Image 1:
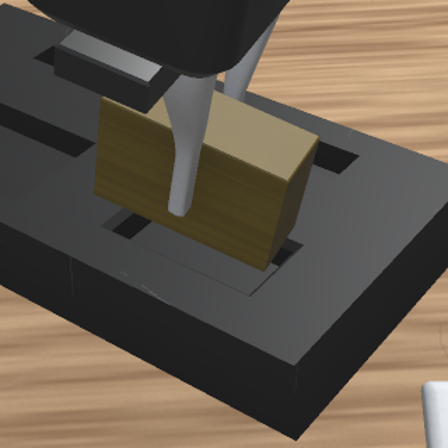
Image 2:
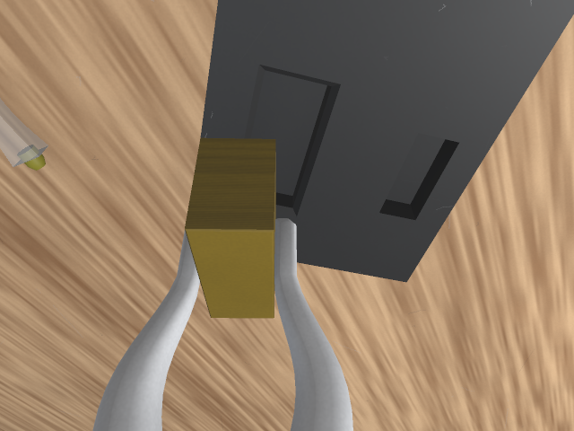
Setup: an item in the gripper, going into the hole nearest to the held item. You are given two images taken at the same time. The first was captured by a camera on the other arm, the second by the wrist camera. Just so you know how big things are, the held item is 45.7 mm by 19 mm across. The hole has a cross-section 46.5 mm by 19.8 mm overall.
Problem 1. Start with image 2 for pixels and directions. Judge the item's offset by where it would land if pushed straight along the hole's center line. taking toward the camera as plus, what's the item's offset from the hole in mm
-6.4 mm
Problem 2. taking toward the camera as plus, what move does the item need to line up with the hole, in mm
+6.4 mm
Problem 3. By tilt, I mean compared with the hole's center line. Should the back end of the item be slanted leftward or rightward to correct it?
It should be slanted leftward.
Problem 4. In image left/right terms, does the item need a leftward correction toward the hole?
No
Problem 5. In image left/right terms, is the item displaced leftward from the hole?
Yes
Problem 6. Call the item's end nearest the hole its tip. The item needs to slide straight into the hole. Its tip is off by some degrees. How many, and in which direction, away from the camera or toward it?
13.6 degrees, toward the camera.
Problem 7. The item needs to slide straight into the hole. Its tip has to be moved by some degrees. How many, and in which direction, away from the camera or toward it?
13.6 degrees, away from the camera.
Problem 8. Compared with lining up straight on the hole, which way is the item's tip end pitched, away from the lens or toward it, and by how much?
Toward the lens, 13.6°
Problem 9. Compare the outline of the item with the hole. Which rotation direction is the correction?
Clockwise
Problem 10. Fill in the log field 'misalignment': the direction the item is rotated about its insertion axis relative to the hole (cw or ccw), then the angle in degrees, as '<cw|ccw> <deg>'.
ccw 12.2
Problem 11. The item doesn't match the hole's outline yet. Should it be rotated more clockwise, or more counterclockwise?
It should be rotated more clockwise.
